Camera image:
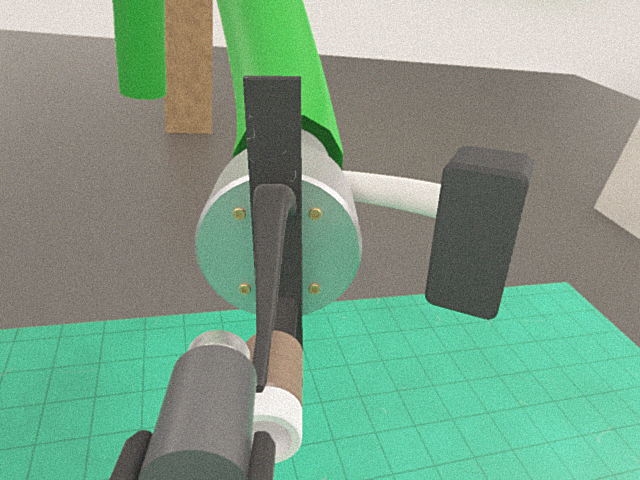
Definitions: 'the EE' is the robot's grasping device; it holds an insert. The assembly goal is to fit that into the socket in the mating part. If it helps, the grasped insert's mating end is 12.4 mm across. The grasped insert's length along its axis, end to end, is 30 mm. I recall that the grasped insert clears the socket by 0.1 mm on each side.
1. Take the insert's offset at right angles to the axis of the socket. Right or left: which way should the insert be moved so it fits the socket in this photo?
right

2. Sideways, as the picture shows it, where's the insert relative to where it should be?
Too far left

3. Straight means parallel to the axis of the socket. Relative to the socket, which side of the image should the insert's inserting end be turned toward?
Right

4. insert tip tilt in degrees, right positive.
-2

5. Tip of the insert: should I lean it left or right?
Right.

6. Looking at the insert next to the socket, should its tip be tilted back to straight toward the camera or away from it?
Its tip should be tilted back toward the camera.

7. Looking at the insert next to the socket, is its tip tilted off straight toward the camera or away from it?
Its tip is tilted off away from the camera.

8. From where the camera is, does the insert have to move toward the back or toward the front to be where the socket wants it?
back
